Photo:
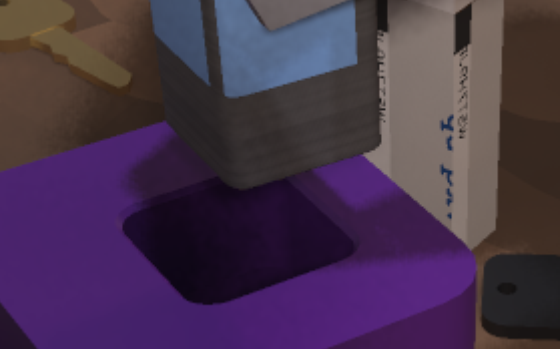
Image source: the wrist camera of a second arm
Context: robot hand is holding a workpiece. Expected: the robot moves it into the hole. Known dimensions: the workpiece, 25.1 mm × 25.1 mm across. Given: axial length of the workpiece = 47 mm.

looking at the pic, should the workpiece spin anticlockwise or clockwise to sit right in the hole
anticlockwise
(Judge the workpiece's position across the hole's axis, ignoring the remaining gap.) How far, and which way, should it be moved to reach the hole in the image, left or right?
6.6 mm left
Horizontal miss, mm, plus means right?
6.6 mm
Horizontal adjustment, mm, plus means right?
-6.6 mm
